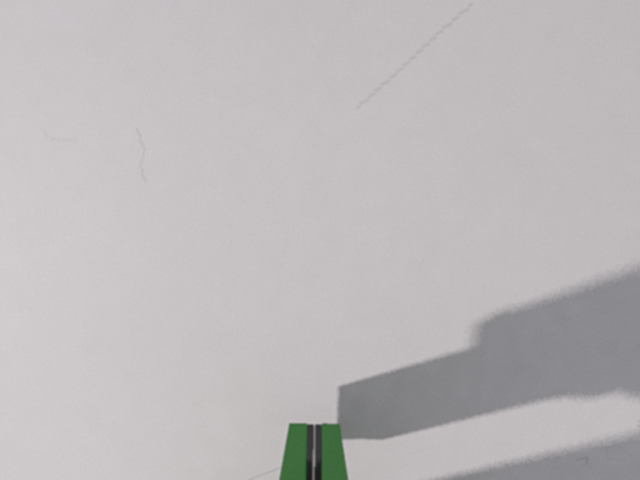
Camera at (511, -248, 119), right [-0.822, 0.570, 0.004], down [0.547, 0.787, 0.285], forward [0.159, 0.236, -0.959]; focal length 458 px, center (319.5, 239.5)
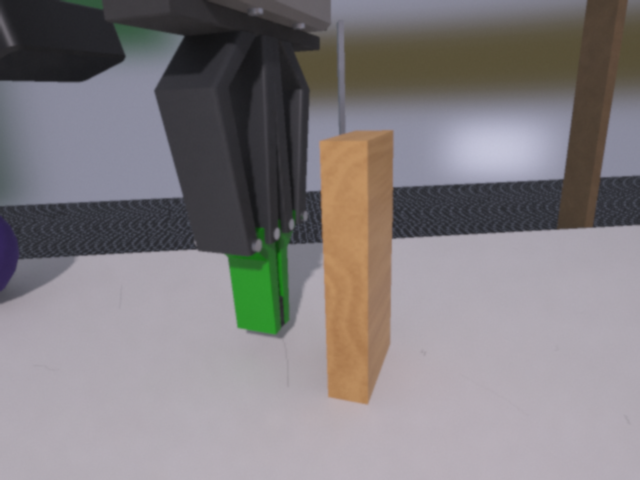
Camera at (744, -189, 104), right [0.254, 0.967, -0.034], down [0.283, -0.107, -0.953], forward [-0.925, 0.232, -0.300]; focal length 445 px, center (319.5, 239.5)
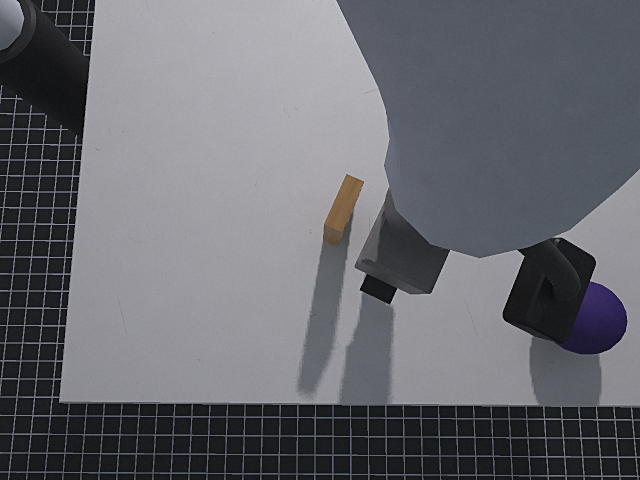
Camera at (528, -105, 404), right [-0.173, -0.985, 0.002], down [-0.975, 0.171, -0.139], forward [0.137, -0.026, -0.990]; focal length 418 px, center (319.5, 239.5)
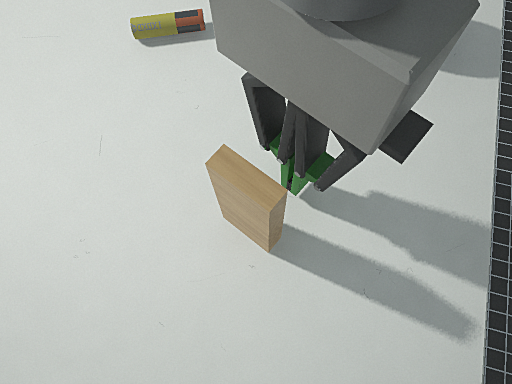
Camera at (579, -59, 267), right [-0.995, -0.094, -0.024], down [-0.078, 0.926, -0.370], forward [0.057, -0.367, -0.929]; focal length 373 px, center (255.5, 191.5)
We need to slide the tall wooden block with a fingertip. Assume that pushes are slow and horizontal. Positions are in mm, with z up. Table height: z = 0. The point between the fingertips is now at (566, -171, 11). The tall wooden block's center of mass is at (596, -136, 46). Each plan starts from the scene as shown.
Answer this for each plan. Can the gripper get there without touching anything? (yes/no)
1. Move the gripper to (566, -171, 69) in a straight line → yes
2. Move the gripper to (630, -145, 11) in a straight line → no
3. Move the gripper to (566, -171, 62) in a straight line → yes
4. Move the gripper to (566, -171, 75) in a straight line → yes
